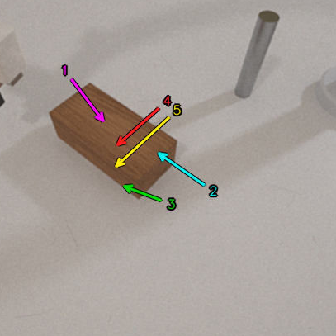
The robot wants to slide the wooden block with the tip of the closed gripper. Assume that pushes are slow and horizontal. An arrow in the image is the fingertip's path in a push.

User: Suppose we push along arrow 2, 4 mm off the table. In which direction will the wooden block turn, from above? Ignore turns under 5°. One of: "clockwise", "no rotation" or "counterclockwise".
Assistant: counterclockwise
